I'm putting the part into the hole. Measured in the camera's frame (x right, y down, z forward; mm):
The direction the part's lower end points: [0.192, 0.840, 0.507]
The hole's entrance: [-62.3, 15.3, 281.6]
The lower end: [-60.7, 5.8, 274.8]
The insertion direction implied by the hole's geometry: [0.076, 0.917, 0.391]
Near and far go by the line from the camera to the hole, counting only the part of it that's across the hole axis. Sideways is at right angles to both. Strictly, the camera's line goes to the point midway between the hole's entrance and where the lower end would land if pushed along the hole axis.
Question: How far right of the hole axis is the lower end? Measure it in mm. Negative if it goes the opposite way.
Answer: 2
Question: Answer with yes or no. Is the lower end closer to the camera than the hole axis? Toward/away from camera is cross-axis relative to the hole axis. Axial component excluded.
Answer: yes
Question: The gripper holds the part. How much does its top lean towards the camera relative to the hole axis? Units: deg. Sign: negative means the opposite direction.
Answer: 6
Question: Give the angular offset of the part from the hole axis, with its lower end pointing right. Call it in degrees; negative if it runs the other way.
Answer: 9
